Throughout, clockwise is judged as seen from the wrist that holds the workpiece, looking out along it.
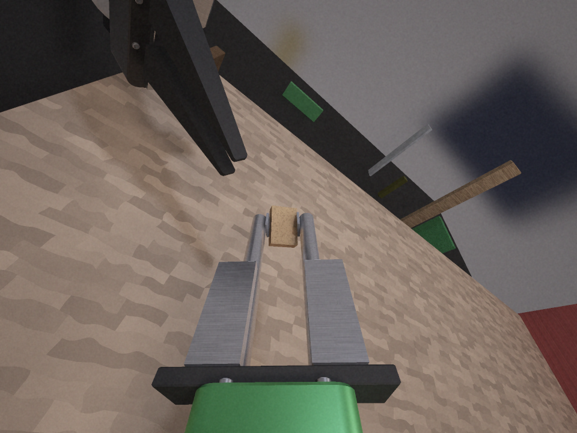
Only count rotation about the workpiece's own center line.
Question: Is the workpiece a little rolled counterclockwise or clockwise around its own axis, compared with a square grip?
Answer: clockwise
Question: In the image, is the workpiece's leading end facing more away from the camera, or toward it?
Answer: away
